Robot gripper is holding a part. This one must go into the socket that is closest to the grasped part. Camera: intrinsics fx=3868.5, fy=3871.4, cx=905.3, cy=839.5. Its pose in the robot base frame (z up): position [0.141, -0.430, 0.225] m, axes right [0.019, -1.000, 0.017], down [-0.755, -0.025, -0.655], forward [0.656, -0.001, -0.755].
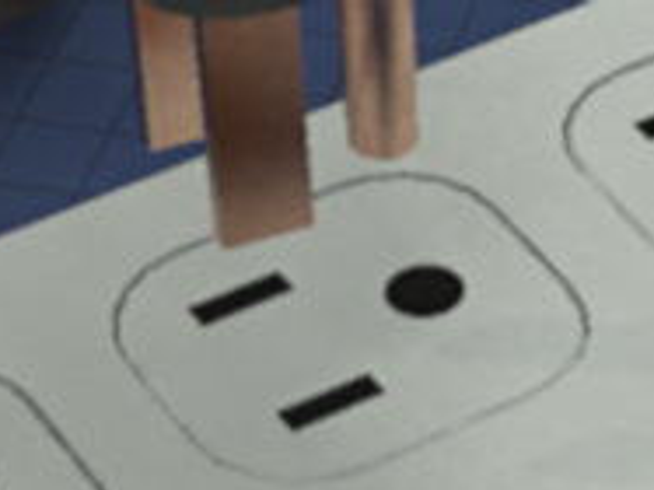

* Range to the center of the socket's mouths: 27.2 cm
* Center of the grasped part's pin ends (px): (301, 167)

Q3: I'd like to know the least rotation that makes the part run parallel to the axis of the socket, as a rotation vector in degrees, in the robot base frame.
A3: [-1, -6, 0]

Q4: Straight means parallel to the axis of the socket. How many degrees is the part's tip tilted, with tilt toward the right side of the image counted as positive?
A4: -2.2°

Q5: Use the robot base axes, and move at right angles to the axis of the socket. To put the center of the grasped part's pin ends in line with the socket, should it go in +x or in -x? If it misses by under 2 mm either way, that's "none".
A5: none

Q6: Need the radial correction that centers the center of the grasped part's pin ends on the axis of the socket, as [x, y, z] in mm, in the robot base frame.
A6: [1.4, -1.8, 0.0]

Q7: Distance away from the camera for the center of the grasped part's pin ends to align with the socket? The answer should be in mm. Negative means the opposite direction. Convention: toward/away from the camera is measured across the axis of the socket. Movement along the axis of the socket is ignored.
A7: 1.0

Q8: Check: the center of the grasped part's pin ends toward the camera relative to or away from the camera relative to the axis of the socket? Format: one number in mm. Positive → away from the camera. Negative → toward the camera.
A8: -1.0

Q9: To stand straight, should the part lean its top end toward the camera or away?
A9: toward

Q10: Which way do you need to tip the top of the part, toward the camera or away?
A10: toward
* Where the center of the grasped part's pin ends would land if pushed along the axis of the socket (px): (322, 334)

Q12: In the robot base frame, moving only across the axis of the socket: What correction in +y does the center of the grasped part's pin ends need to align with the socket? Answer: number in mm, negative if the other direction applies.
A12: -1.8

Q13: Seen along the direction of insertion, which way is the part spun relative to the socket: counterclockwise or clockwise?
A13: It's spun clockwise.

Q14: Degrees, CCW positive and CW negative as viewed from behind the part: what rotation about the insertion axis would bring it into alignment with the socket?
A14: 6.0°
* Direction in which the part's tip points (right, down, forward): [-0.04, 0.73, 0.69]
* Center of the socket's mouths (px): (350, 322)

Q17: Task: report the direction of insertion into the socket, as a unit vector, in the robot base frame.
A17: [0.00, 0.00, -1.00]
